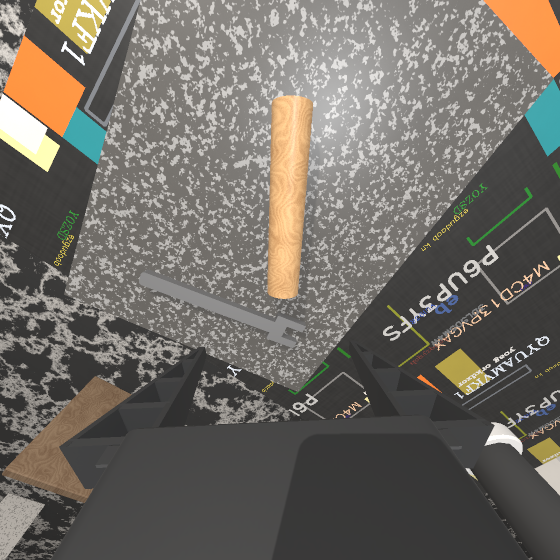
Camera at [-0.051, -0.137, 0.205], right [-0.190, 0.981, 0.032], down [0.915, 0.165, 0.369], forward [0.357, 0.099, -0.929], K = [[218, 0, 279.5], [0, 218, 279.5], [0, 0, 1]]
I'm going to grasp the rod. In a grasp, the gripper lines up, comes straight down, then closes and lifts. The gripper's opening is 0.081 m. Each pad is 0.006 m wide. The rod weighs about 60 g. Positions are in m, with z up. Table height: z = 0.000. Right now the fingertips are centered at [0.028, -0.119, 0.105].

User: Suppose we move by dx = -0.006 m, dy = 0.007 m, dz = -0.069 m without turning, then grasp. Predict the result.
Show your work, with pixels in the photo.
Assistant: Open fingertips: [237, 292] and [332, 288]
Their height above the table: 0.036 m
Way in: clear.
Between the pads: nothing. They close 0.006 m short of it.
Answer: The fingers miss it, and close on air.

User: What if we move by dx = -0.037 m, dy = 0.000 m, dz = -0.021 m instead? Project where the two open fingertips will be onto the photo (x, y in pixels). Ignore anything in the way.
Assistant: [220, 277] and [356, 272]

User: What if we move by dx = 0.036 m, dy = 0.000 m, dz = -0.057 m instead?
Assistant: [222, 339] and [315, 335]

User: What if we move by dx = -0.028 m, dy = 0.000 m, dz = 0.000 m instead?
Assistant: [209, 308] and [365, 302]

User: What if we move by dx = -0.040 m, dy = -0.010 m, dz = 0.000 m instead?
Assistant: [189, 283] and [353, 277]

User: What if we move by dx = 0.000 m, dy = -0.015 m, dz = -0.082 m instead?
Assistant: [214, 287] and [304, 284]

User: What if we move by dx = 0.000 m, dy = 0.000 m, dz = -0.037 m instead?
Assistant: [220, 316] and [332, 312]

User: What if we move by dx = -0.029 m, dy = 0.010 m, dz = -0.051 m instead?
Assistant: [241, 275] and [351, 271]

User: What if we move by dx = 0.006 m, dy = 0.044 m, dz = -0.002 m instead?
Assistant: [280, 366] and [413, 360]
